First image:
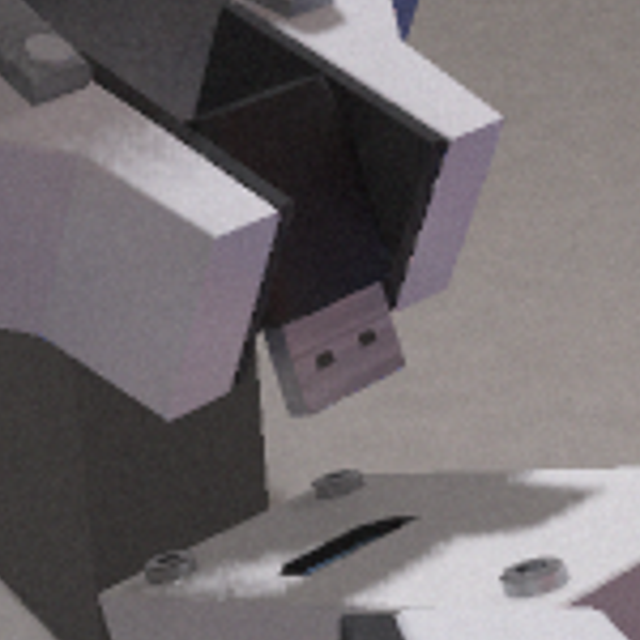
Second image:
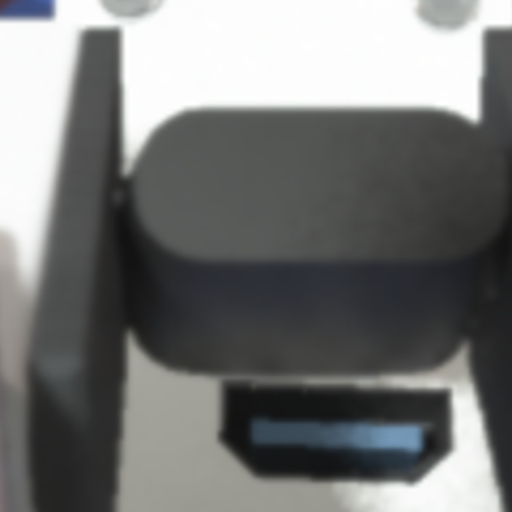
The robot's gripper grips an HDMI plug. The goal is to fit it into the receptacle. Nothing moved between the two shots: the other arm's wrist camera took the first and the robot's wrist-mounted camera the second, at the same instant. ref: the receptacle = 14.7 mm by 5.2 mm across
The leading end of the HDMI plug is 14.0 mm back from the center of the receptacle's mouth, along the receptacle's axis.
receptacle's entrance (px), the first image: x=342, y=546
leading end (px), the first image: x=342, y=393
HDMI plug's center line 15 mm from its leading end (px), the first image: x=295, y=242
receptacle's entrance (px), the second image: x=336, y=432
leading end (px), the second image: x=290, y=341
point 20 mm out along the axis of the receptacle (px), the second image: x=355, y=359
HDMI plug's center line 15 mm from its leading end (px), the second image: x=304, y=269
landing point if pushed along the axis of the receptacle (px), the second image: x=284, y=393
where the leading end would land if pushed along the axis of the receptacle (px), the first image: x=384, y=533

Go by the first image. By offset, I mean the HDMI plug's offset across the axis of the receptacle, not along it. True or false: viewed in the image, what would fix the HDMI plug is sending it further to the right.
False

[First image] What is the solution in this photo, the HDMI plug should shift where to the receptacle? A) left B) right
A

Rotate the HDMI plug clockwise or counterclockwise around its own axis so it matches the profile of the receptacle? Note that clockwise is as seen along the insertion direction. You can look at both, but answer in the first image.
clockwise

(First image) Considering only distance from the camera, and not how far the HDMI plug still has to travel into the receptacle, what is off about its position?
It is too far from the camera

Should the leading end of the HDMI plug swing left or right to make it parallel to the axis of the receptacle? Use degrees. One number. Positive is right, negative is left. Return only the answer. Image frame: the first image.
-0.8

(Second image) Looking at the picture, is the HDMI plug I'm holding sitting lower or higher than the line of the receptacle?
higher
